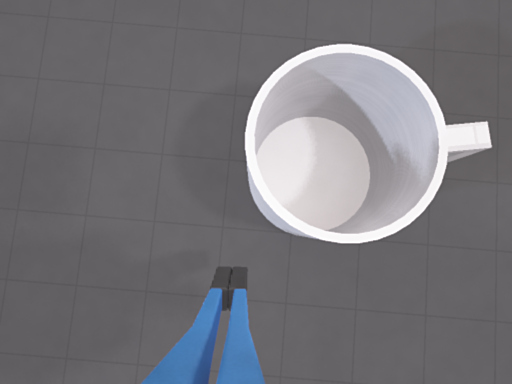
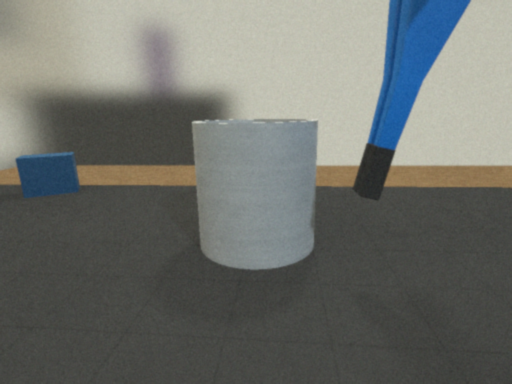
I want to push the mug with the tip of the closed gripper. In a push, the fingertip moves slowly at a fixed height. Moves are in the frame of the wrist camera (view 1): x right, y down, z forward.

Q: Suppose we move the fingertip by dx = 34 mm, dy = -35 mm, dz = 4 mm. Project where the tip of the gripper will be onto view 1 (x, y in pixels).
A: (298, 205)

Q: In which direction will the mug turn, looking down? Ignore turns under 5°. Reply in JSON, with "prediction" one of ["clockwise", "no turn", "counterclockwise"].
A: {"prediction": "no turn"}
